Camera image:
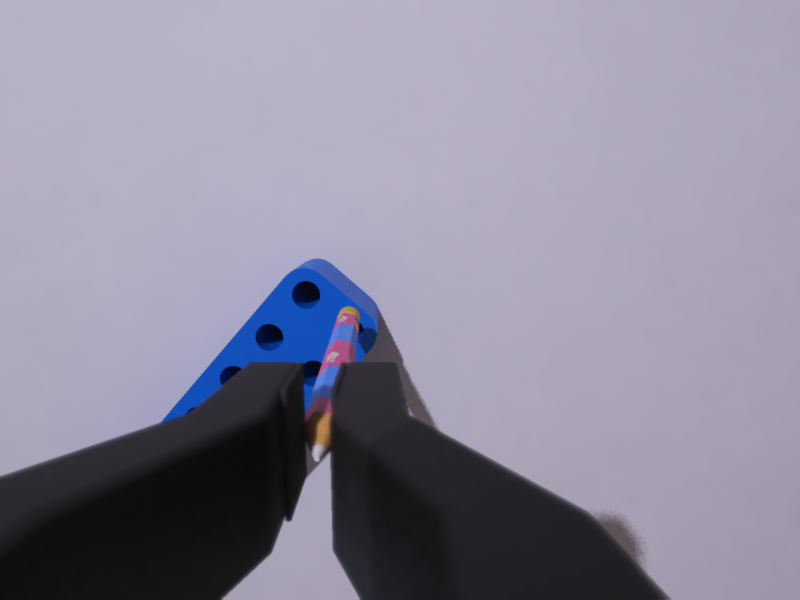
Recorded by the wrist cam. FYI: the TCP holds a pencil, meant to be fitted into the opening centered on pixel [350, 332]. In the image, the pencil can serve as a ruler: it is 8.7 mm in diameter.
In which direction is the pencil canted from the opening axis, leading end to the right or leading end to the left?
left
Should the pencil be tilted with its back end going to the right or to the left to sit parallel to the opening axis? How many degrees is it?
left, 1.7°
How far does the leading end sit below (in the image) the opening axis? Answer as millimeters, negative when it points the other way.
-11
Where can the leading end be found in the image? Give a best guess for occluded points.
(349, 316)
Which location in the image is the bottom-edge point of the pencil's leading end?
(349, 325)
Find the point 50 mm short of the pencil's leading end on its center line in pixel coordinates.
(342, 348)
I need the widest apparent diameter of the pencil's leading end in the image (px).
17 px
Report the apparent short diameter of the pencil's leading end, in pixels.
16 px
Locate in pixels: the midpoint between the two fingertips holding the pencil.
(323, 419)
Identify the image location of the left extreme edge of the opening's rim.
(336, 332)
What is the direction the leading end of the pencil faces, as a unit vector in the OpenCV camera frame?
[-0.05, -0.16, 0.99]
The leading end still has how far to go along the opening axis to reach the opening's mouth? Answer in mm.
Can't tell exactly when looking along the axis: about 8 to 32 mm. A look from the side would settle it.
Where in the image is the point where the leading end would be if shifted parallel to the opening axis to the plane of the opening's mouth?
(352, 307)
